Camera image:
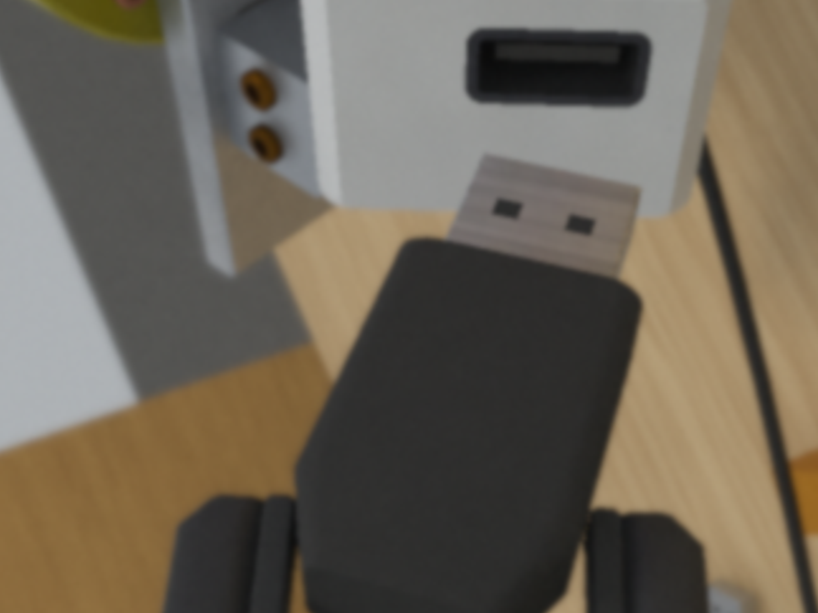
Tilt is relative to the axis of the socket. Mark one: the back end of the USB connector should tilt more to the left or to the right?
right
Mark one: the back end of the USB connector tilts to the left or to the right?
left
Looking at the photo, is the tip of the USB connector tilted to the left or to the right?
To the right.
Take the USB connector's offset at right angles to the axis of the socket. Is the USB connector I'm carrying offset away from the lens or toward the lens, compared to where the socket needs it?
It's offset away from the lens.
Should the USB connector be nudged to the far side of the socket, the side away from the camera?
No
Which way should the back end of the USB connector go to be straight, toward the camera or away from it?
Away from the camera, by 2°.
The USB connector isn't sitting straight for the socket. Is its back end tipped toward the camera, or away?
Toward
